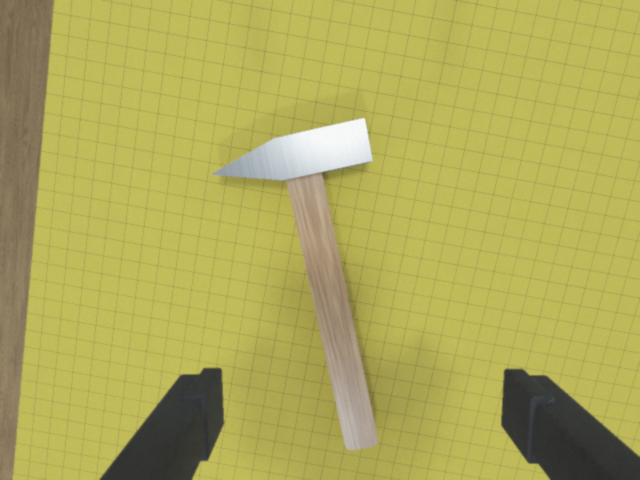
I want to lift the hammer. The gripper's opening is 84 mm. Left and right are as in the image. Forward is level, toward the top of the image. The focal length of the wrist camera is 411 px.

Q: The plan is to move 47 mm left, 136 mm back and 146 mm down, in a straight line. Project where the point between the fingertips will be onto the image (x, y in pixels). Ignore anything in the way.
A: (274, 472)

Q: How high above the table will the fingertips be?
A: 6 mm

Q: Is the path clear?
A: Yes
